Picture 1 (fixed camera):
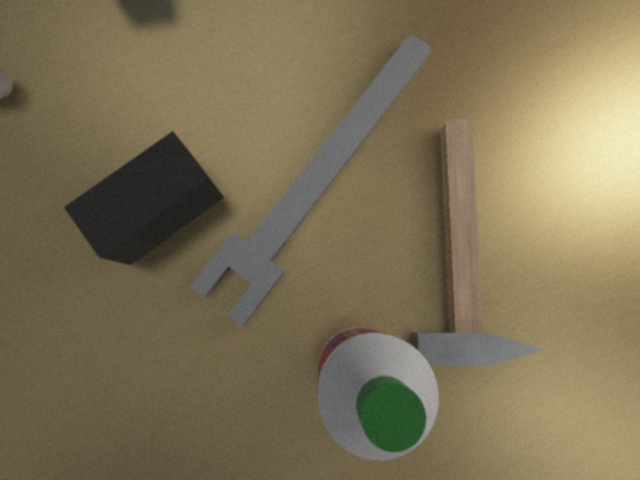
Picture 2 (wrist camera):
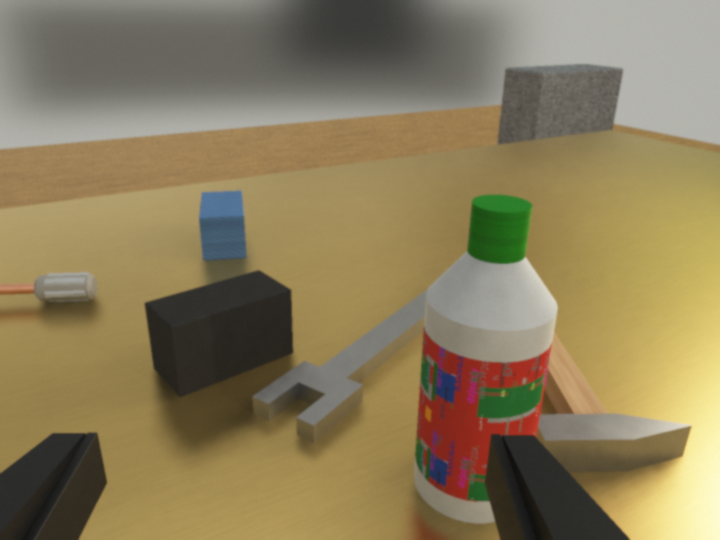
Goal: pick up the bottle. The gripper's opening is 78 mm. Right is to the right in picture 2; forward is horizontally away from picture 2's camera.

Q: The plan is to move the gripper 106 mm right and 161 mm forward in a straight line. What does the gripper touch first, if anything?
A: Nothing
